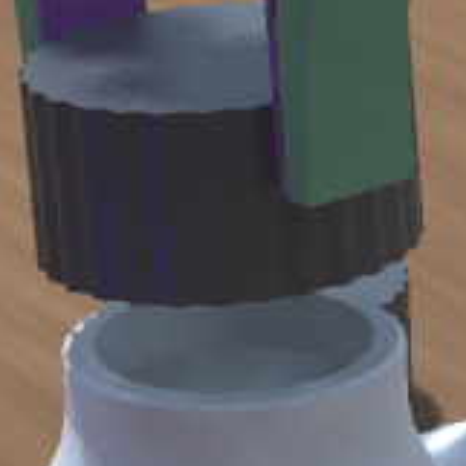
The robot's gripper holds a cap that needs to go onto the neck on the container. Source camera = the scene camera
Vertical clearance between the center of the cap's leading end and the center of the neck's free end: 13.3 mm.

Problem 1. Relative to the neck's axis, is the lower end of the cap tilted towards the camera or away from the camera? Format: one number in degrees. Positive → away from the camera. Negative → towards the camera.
-3

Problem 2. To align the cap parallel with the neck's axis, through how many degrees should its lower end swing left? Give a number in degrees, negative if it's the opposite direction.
2

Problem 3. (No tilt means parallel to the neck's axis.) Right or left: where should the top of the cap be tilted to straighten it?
right

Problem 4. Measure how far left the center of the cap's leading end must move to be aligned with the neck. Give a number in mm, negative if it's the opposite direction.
0.0

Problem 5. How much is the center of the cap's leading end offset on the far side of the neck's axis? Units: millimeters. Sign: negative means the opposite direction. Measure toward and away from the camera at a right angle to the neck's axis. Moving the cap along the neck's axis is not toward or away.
0.3

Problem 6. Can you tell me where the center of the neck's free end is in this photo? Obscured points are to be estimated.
[233, 338]

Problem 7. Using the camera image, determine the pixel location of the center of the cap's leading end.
[230, 243]

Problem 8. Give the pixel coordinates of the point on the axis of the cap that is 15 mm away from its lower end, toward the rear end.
[220, 132]

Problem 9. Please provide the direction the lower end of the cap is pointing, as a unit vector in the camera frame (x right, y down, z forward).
[0.07, 0.94, 0.33]

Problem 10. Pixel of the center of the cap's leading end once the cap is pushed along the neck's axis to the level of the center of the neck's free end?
[234, 337]
